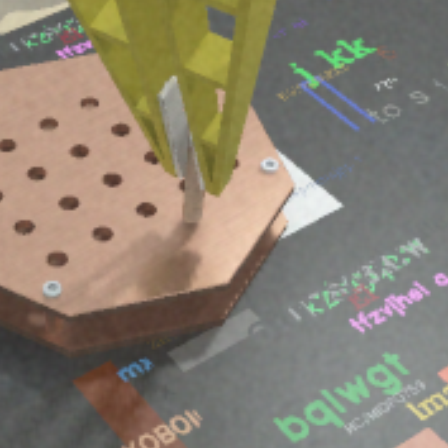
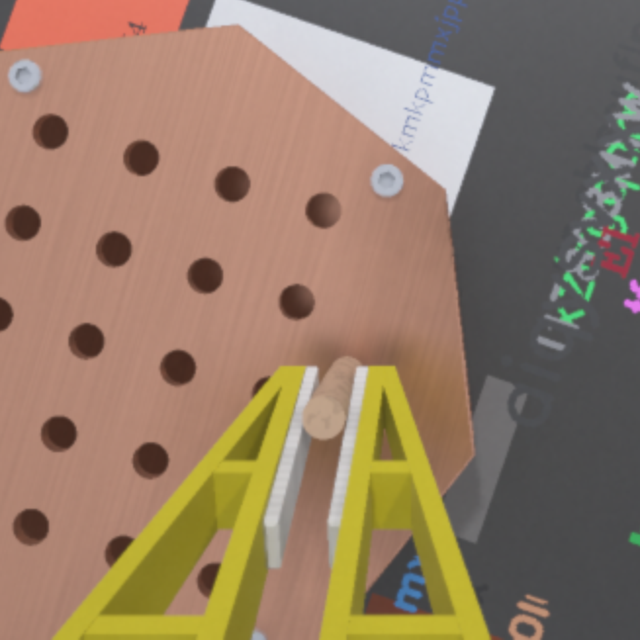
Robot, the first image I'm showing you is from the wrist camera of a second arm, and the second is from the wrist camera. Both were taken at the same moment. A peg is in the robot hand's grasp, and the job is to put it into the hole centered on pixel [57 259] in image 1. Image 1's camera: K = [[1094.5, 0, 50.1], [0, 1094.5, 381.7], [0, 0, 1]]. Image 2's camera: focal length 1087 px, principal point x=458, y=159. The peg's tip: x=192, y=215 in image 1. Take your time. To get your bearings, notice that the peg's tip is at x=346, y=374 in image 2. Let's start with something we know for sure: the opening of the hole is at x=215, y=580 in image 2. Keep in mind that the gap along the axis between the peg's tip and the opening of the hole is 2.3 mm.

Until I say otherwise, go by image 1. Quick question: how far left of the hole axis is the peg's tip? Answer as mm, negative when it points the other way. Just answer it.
-38.6
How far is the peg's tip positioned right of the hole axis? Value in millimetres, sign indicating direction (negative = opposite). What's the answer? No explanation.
38.6
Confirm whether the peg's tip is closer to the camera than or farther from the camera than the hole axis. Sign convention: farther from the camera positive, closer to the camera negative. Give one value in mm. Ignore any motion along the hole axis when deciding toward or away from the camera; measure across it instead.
16.7
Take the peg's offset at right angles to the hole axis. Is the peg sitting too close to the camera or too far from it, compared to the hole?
Too far
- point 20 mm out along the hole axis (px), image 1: x=55, y=208
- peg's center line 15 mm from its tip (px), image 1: x=195, y=177
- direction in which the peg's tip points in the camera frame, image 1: [0.03, 0.59, 0.81]
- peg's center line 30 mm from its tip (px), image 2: x=327, y=410
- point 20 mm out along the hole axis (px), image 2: x=185, y=626
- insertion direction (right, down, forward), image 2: [0.00, 0.04, 1.00]
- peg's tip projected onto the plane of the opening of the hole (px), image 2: x=348, y=372
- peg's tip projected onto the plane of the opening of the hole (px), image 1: x=191, y=221
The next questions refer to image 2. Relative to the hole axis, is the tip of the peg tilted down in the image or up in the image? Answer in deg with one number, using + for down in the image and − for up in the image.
-1
